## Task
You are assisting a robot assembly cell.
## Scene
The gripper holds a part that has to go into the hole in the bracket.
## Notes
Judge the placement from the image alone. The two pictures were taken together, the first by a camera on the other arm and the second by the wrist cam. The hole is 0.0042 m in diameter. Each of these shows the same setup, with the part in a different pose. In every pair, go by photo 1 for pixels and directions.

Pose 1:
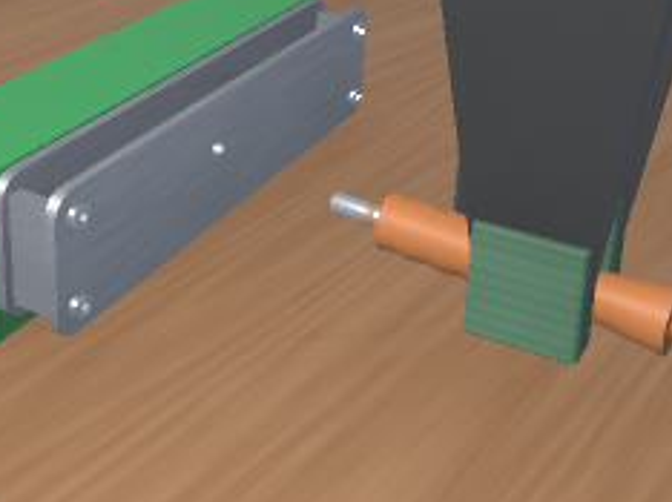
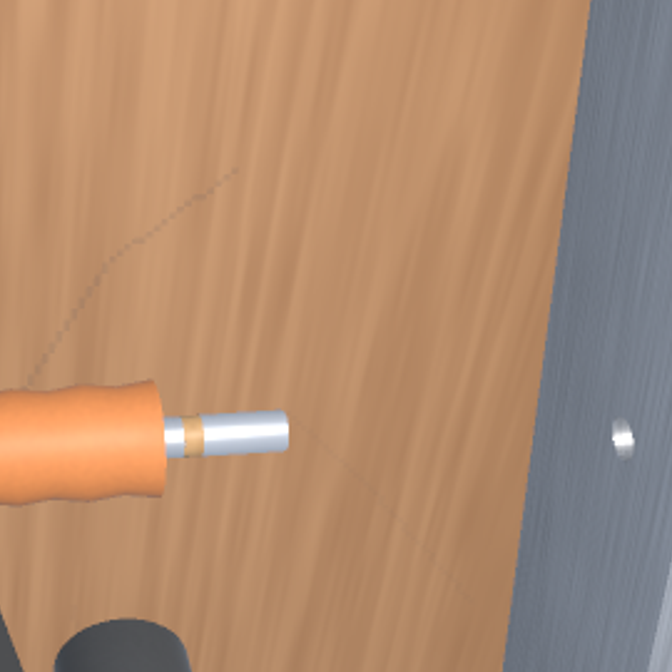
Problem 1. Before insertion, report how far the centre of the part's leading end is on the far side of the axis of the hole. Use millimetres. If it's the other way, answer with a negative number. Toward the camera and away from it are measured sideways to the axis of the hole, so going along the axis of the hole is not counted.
-4.1
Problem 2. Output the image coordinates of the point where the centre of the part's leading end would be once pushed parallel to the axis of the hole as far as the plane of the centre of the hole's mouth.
[204, 161]
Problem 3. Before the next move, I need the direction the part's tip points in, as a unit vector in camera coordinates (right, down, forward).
[-0.82, -0.22, 0.52]

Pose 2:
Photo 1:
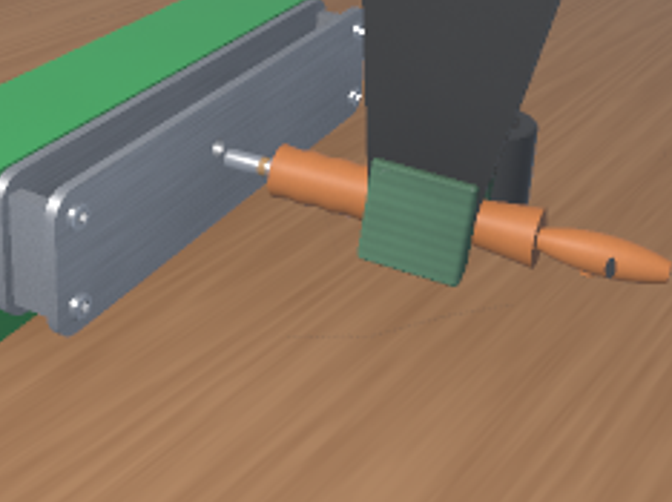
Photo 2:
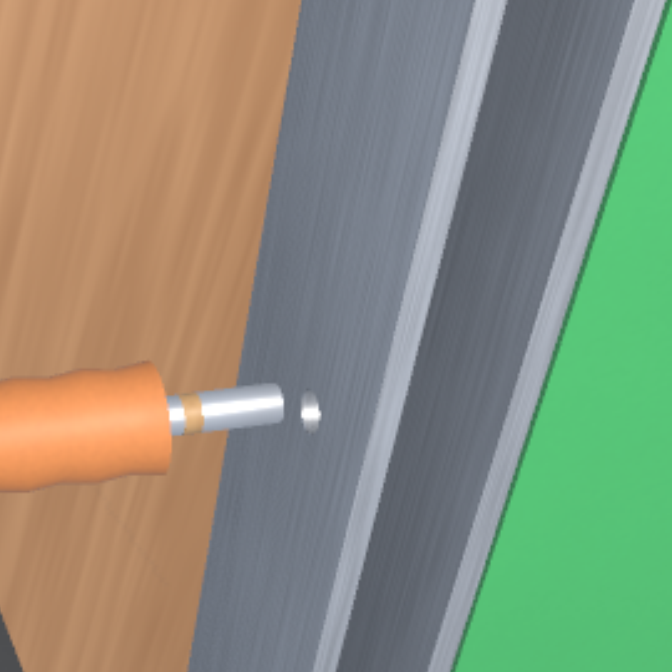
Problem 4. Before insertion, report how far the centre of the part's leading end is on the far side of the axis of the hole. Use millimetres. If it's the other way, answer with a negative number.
0.4
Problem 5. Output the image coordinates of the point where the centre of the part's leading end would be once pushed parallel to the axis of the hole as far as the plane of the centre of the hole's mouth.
[217, 153]
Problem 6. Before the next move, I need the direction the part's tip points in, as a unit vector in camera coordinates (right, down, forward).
[-0.90, -0.18, 0.40]

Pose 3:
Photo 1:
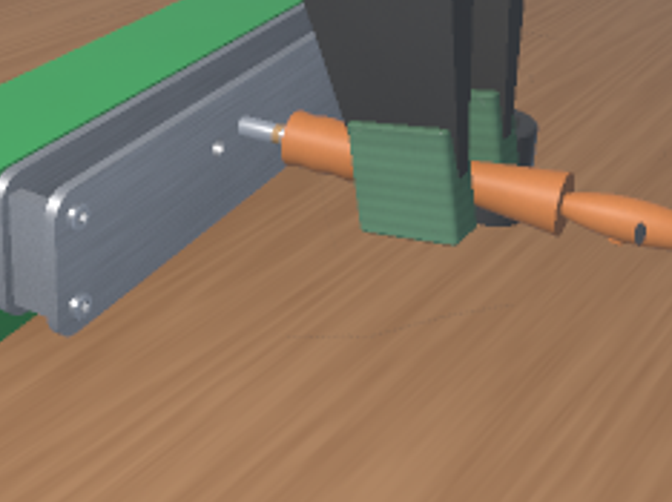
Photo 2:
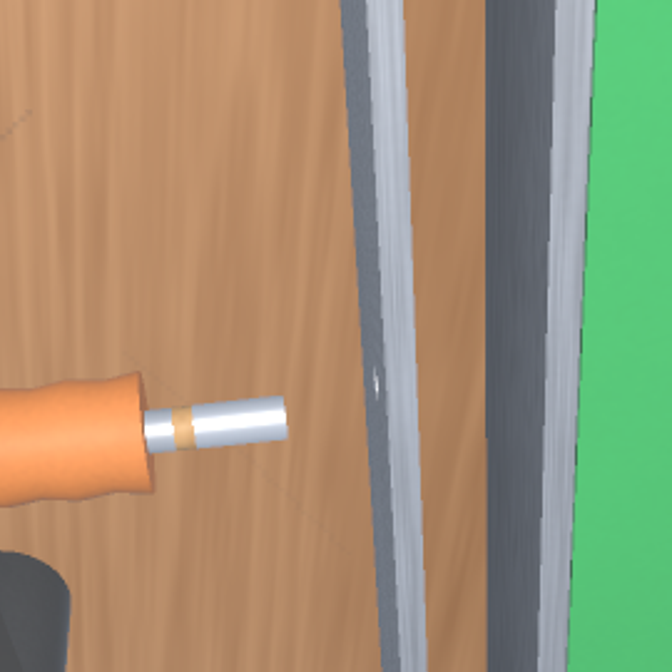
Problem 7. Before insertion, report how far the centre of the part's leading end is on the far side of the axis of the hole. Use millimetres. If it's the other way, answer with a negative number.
-7.7
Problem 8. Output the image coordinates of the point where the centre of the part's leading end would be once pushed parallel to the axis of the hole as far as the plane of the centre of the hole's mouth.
[208, 115]
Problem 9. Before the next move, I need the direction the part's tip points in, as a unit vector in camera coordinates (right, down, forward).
[-0.87, -0.17, 0.46]

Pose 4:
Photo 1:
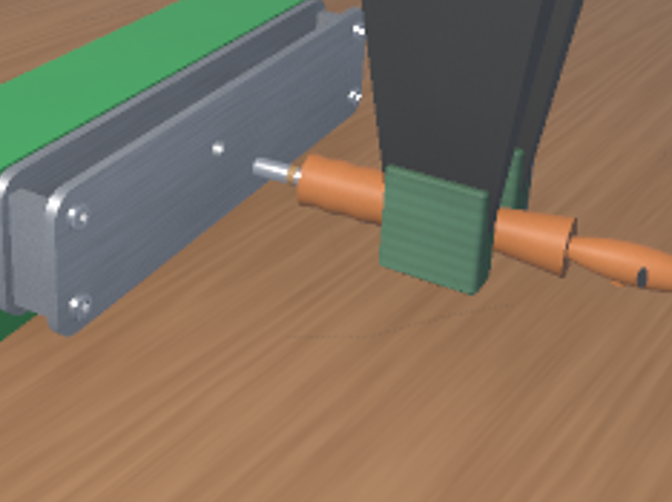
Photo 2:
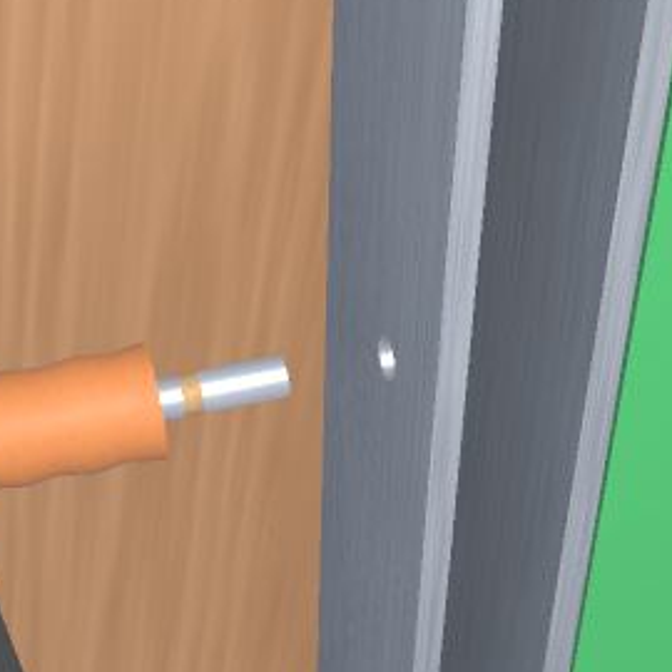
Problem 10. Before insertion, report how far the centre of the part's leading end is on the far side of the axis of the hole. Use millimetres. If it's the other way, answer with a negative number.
3.8
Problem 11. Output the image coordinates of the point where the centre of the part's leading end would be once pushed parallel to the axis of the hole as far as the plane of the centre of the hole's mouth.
[224, 156]
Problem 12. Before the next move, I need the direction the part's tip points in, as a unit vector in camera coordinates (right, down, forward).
[-0.90, -0.18, 0.40]

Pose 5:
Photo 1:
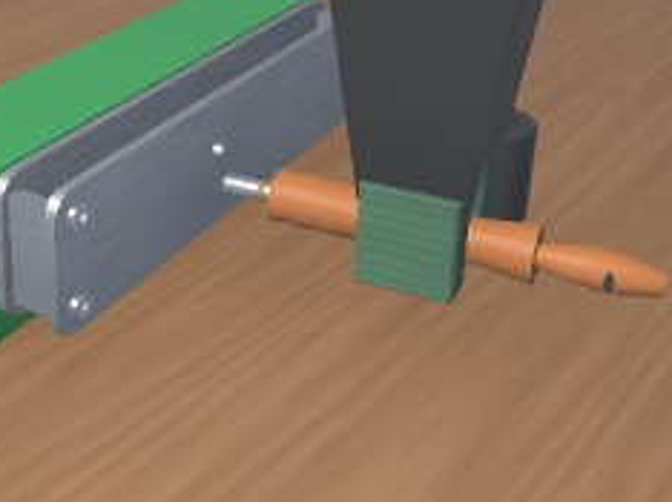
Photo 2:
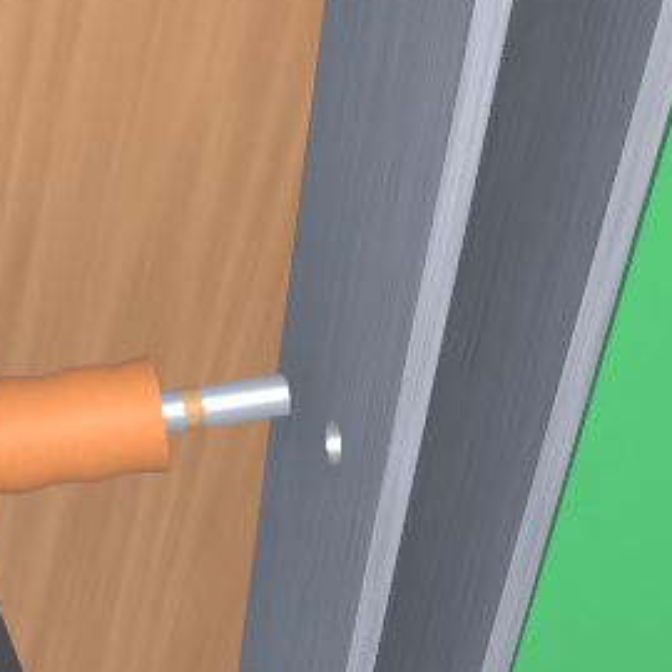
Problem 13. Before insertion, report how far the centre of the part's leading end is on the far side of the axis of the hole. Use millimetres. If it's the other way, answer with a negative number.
3.5
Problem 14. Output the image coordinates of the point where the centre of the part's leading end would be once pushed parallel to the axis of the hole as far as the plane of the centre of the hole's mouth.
[216, 179]
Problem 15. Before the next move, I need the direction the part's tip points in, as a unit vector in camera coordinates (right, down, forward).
[-0.92, -0.16, 0.36]
